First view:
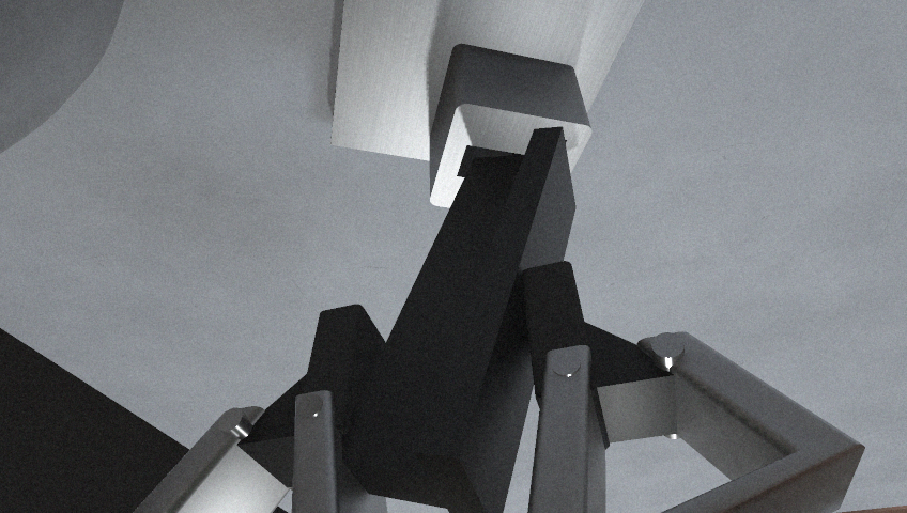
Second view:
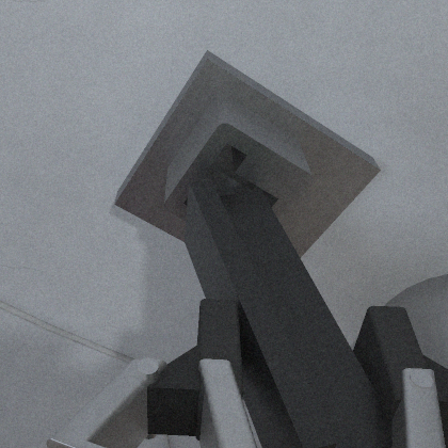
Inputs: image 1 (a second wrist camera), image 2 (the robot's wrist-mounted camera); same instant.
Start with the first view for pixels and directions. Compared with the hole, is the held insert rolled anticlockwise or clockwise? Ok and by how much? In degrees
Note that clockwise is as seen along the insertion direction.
Anticlockwise, 30.3 degrees
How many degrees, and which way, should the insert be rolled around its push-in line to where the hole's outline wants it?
30.3° clockwise.
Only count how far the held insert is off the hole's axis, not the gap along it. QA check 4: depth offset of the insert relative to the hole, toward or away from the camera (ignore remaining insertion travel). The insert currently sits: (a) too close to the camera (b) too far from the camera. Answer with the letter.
a
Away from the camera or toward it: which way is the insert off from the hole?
toward
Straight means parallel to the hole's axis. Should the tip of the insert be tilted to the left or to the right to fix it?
The tip should be tilted to the left.
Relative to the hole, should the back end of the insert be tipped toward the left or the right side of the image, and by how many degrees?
Toward the right side, 17.3 degrees
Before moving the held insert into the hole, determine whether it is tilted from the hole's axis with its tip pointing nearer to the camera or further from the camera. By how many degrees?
Further, 9.3 degrees
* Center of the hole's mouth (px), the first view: (506, 168)
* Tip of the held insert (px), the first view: (522, 172)
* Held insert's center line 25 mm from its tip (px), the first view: (499, 234)
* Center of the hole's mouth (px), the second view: (236, 193)
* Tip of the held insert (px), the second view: (223, 208)
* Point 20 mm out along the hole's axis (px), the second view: (240, 225)
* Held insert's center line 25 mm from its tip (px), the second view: (249, 263)
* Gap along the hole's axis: 5.7 mm
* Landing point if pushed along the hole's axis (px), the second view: (222, 199)
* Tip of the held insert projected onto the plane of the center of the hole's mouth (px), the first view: (520, 157)
